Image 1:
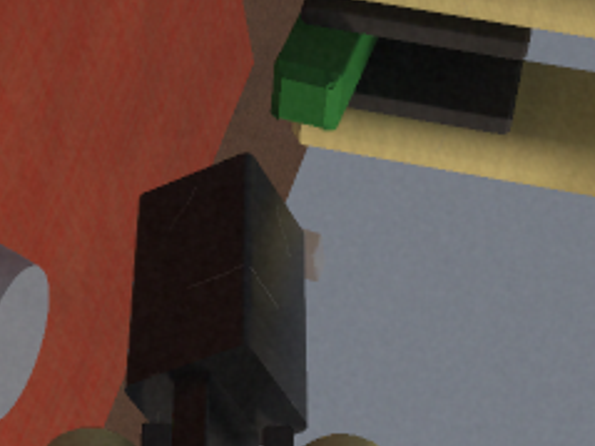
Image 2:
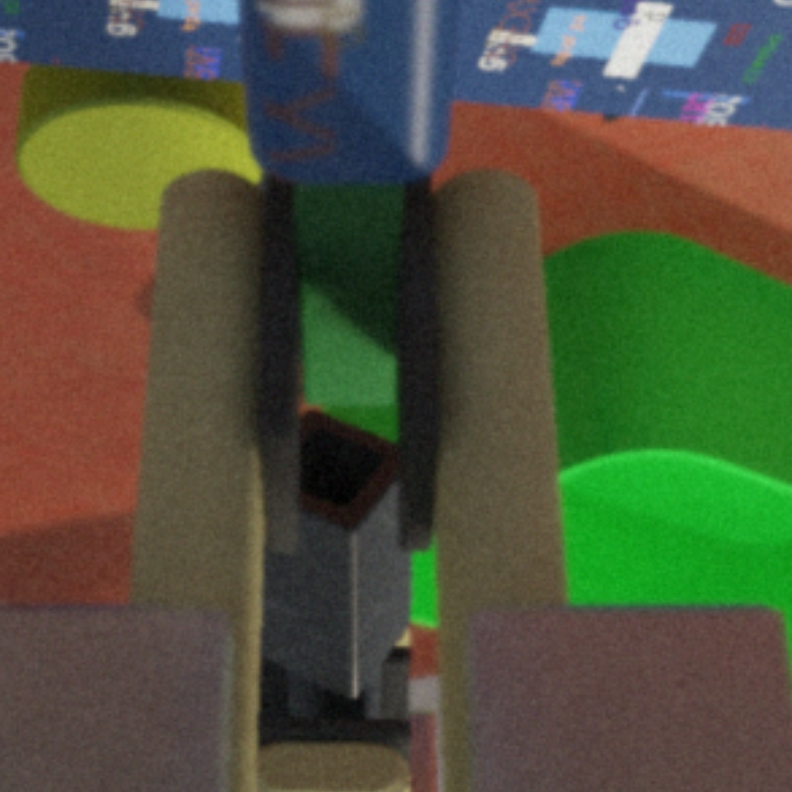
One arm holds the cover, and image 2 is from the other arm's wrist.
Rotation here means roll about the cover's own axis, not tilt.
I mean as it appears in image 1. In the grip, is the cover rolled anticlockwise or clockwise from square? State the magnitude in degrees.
anticlockwise, 29 degrees
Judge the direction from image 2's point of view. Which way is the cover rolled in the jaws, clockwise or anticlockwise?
clockwise
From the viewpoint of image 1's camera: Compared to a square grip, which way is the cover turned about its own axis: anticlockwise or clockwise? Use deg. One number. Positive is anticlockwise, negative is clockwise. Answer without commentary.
29
